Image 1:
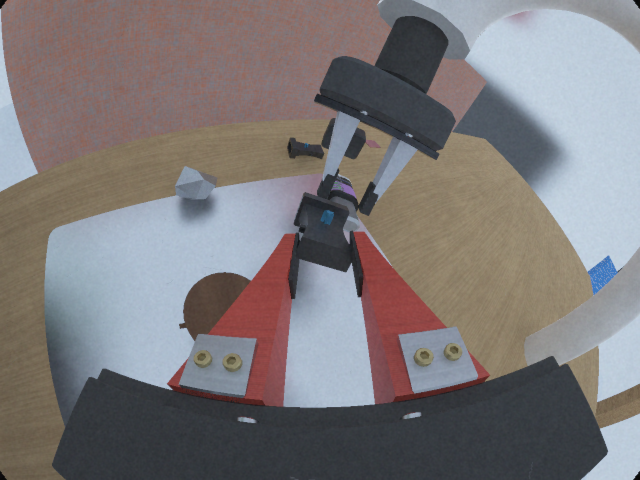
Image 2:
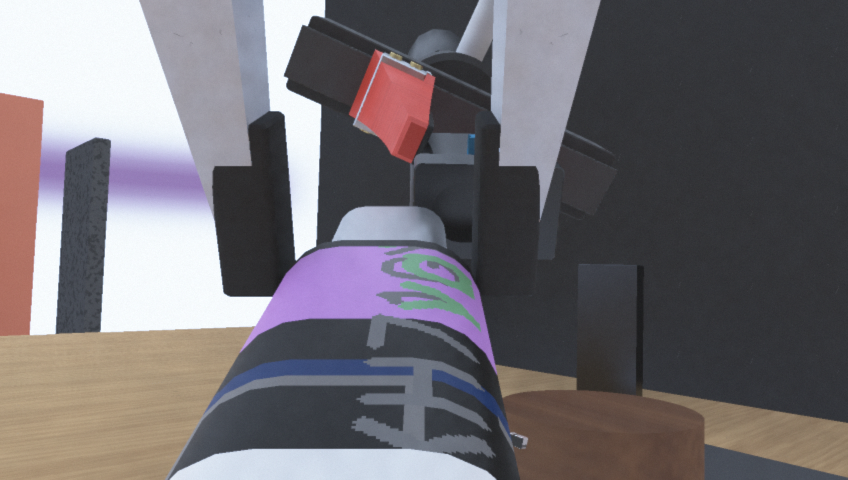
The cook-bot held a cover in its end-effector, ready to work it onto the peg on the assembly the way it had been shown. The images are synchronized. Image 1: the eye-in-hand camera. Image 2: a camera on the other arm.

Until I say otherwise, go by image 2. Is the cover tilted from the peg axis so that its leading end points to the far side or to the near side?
far side

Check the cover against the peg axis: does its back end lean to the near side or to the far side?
near side

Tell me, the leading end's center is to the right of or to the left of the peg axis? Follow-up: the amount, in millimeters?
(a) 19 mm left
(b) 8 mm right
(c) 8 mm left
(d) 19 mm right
d

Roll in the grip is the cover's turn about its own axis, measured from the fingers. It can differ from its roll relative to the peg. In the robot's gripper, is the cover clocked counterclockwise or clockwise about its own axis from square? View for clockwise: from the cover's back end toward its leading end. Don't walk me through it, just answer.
clockwise

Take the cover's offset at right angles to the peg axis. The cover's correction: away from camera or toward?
Away from the camera.

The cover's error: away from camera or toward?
Toward the camera.

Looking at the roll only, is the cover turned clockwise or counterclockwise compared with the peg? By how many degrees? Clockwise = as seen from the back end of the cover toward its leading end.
counterclockwise, 1.5 deg

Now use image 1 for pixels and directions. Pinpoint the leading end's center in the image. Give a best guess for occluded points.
(320, 213)

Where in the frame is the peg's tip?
(345, 224)

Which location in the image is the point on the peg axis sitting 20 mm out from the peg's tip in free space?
(348, 239)

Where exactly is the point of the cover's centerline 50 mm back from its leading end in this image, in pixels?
(325, 253)

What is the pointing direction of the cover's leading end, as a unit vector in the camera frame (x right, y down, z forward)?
[-0.03, -0.47, 0.88]

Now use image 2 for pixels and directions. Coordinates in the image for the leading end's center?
(486, 213)

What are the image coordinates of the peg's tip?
(392, 231)

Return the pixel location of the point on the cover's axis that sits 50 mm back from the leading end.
(468, 154)

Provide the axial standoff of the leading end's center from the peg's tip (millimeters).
3 mm

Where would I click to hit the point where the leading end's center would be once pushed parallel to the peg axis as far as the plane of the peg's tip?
(488, 218)

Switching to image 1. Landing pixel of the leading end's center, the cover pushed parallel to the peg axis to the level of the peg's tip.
(320, 211)

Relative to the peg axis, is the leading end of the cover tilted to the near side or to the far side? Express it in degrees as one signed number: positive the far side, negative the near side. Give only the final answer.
2.9

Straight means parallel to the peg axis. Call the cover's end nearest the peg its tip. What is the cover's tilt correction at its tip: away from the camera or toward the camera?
The tip needs 2.9° toward the camera.
